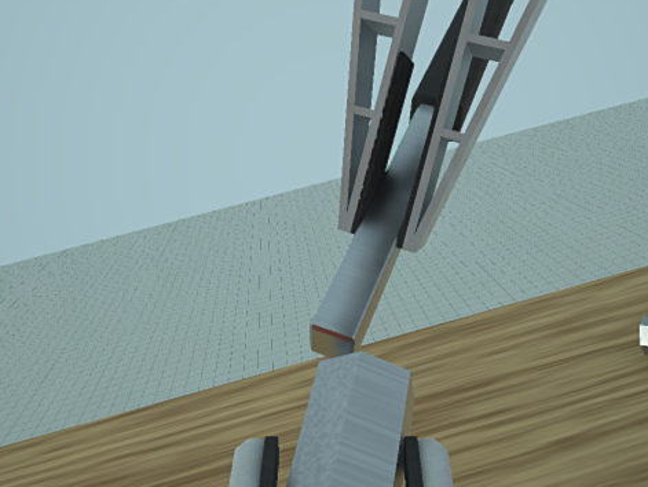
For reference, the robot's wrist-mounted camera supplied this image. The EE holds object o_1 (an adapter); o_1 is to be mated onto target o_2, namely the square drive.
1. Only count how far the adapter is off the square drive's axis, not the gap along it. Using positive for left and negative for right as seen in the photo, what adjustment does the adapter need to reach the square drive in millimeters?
+9.1 mm
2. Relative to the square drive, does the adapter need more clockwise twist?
No.
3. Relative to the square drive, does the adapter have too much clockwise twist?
Yes.
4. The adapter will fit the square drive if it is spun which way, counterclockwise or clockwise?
counterclockwise
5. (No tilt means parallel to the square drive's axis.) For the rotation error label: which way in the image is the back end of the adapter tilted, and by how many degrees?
Right, 9°
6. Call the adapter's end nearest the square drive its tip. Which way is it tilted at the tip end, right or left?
left
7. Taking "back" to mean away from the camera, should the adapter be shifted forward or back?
forward
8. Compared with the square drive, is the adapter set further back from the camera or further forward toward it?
Further back
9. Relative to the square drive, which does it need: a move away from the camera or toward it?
toward
